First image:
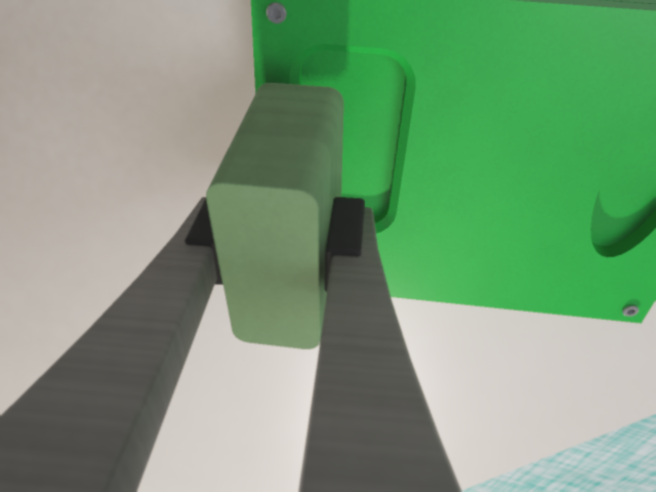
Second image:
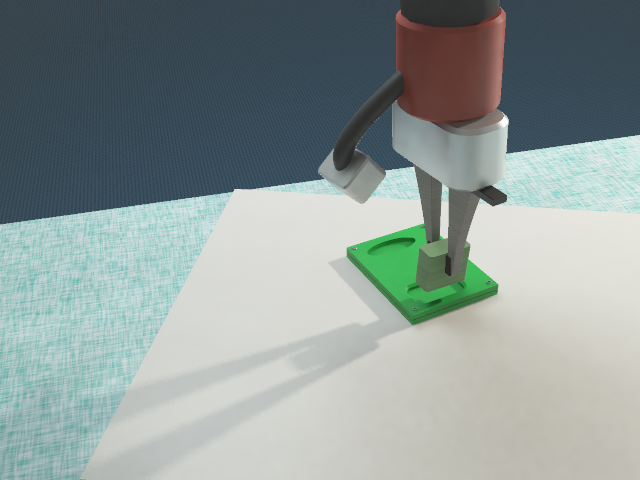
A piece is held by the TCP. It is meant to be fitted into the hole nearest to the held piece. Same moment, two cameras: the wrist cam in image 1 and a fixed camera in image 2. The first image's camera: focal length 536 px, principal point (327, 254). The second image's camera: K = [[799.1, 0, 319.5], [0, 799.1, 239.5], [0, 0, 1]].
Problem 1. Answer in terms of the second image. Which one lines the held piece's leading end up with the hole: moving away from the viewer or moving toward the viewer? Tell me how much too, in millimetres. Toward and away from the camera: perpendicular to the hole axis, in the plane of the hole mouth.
Away, 9 mm

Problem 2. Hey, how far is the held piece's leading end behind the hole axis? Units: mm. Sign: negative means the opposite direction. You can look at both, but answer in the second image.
-9

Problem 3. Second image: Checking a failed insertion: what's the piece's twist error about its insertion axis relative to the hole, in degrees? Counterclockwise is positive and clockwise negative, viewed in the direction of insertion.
2°

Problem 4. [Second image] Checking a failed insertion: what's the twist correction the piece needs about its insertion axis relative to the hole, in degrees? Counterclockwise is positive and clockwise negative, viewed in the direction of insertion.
-2°

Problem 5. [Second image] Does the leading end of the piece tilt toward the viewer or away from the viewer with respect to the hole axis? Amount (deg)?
Toward, 1 degree

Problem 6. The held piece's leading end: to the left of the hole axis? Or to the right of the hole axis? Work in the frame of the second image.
Right

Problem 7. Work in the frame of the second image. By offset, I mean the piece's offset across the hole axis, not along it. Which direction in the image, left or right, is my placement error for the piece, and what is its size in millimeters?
Right, 3 mm
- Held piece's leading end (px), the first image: (302, 169)
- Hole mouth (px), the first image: (347, 151)
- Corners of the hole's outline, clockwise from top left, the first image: (298, 51), (410, 60), (386, 231), (297, 222)
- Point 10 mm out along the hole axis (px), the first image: (343, 172)
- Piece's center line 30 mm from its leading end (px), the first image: (273, 263)
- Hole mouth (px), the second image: (435, 287)
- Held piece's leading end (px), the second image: (440, 280)
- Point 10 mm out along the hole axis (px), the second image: (436, 277)
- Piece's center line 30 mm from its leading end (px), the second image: (444, 250)
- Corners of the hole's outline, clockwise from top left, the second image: (404, 288), (450, 272), (467, 286), (419, 303)
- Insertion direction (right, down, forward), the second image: [0.03, 0.84, 0.55]
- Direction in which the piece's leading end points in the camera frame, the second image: [-0.03, 0.84, 0.55]
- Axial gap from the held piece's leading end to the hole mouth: 14 mm
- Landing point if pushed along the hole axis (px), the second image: (439, 293)
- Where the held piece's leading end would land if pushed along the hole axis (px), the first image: (310, 139)

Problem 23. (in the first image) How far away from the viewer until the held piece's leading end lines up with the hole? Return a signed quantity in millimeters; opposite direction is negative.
+1
